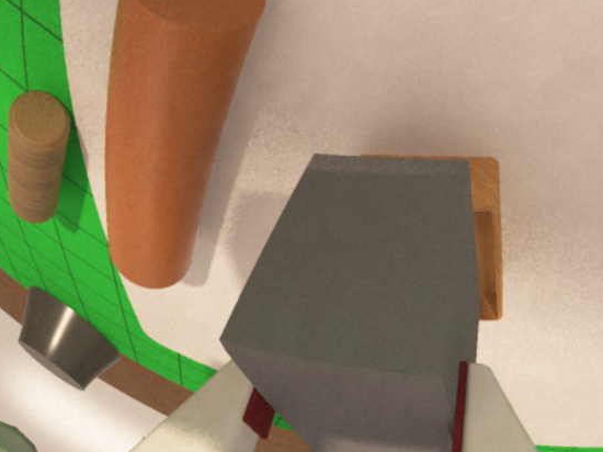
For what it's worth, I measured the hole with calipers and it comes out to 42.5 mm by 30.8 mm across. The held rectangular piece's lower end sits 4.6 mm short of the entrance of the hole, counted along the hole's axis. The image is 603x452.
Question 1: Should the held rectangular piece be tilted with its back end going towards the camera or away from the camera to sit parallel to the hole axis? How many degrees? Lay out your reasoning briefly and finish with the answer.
If it were straight, the held rectangular piece would be seen about 51° from end-on
It's seen about 48° from end-on
Its back end leans 51 - 48 = 3° towards the camera, so its leading end points away from the camera
Final answer: away, 3 degrees

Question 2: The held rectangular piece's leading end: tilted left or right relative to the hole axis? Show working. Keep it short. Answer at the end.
Leading end at [404, 233]
30 mm back along its center line: [373, 365]
If it were straight, that would be at [379, 369]
The difference has a component of 5.5 px left
At about 6.4 px/mm, that's 5.5 / 6.4 = 0.9 mm
Its back end leans asin(0.9 / 30) = 2° that way, so its leading end points right
Final answer: right

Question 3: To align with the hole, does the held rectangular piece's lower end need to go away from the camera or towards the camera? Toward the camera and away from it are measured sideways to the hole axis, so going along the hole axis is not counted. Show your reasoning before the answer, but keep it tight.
Leading end at [404, 233], hole at [427, 272]
Gap along the axis ≈ 4.6 mm
Pushed straight in, it lands at [408, 217]
Its miss has a component of 50.1 px towards the camera
Scale that way ≈ 2.76 px/mm
Offset = 50.1 / 2.76 = 18.2 mm
Final answer: away

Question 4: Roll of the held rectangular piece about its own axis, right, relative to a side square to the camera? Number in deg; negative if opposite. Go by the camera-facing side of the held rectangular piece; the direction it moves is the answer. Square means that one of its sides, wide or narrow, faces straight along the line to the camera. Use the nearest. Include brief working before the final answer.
Across its leading end, its midline runs from [342, 229] to [471, 236]
Square to the camera, that would run from [340, 215] to [469, 250]
So it's rolled about 18° left
Final answer: -18

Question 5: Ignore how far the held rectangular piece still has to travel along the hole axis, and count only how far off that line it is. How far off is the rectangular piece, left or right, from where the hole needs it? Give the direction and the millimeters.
6.2 mm left

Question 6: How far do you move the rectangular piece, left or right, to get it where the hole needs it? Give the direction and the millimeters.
6.2 mm right

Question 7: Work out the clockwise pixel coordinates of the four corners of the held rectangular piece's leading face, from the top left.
[320, 154], [465, 160], [476, 293], [361, 286]

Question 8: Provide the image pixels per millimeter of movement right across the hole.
4.4

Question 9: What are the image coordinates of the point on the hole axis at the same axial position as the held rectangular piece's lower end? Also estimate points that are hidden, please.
[425, 288]
